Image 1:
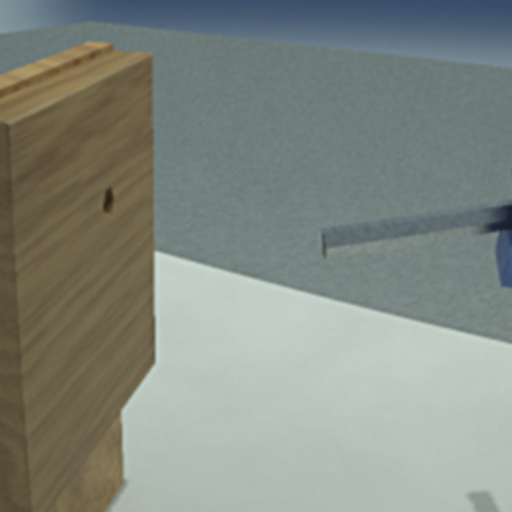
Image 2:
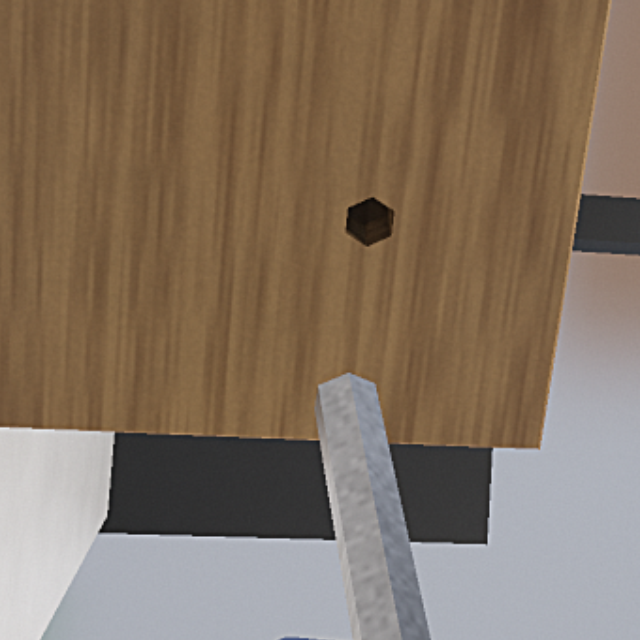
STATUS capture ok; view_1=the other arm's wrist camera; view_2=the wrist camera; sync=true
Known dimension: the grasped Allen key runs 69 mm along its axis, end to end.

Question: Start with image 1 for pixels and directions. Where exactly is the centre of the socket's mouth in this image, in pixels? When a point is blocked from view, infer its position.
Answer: (108, 202)

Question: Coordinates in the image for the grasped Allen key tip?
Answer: (321, 244)

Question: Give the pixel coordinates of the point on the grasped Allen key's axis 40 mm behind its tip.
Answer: (511, 214)

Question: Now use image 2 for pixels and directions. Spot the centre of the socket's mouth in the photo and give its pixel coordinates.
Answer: (369, 221)

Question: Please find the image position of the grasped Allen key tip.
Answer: (344, 393)

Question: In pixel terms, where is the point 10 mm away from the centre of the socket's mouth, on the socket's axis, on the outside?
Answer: (375, 252)

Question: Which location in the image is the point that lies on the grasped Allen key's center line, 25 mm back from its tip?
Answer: (387, 618)

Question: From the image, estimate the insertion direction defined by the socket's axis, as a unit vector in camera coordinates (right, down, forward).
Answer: [-0.13, -0.32, 0.94]

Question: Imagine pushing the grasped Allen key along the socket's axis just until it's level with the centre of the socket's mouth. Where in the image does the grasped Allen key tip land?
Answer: (328, 219)

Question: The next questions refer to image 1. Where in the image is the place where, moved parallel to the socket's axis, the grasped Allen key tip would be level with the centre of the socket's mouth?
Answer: (109, 226)

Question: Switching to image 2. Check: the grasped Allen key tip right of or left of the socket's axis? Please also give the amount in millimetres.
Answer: Left, 5.1 mm

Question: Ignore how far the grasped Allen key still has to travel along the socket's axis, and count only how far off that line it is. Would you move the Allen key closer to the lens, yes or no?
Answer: No

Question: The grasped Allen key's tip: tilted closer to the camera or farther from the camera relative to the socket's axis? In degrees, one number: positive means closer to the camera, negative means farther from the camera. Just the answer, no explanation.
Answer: 18

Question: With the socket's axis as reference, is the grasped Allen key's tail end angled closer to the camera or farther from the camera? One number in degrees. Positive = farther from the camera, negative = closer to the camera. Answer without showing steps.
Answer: 18

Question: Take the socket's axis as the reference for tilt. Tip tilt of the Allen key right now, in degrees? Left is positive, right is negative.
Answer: +4°

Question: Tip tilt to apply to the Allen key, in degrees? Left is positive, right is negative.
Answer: -4°
